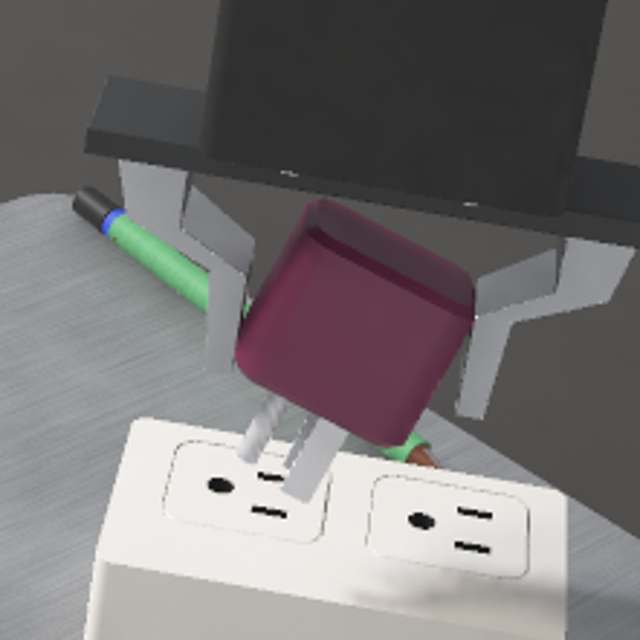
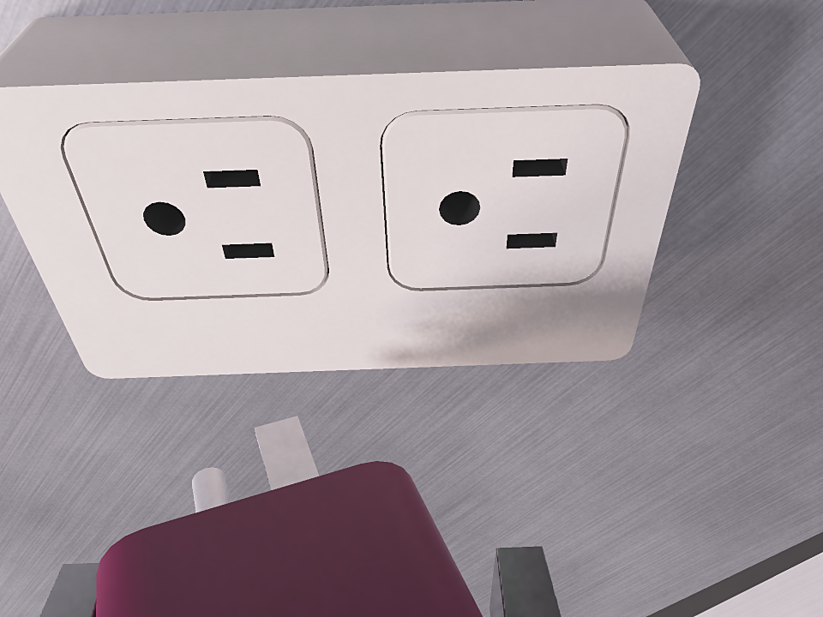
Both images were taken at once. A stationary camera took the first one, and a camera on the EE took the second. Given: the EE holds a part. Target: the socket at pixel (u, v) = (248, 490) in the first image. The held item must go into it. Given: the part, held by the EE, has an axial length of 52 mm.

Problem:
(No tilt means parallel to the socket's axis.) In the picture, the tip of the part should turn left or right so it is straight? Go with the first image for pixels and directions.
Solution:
right

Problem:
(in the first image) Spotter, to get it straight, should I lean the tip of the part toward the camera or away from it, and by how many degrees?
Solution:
Away from the camera, 11.4°

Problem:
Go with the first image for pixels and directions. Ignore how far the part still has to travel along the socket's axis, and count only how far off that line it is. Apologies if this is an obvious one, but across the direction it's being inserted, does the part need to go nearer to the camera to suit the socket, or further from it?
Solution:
further

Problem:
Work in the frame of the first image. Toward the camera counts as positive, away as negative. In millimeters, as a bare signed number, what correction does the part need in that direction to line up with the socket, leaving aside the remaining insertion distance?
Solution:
-28.2

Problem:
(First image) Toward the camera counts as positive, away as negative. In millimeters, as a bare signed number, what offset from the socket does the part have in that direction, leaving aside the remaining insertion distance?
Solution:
28.2

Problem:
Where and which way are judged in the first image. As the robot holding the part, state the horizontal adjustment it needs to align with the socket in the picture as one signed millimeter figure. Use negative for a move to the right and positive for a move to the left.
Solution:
+4.1 mm

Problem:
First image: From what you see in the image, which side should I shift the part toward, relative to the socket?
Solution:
The left

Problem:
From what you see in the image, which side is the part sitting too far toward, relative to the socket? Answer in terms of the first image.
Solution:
The right
